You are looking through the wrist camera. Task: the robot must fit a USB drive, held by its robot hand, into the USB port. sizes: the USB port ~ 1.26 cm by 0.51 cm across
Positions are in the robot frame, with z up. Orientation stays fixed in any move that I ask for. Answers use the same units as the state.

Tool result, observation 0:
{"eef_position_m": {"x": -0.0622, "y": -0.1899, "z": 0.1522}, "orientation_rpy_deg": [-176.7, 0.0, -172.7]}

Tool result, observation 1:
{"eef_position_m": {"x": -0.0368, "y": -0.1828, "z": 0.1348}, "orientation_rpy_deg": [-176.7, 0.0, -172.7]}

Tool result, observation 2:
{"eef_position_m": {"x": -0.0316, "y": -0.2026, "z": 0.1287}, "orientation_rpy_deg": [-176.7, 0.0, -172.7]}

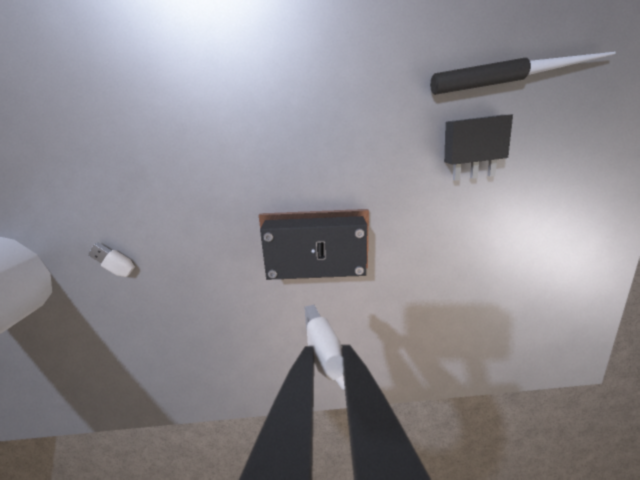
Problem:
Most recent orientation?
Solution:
[-176.7, 0.0, -172.7]
